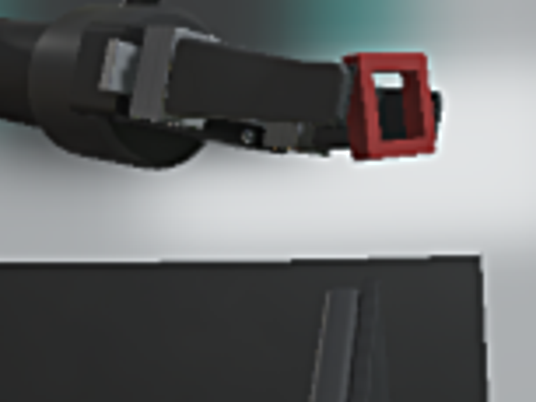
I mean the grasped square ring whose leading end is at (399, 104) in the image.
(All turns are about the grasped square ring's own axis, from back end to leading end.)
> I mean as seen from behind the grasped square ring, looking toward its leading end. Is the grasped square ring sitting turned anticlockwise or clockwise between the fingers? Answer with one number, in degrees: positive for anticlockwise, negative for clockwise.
-12
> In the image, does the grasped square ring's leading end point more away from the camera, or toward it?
toward
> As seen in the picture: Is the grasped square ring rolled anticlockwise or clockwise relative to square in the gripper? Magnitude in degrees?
anticlockwise, 12°
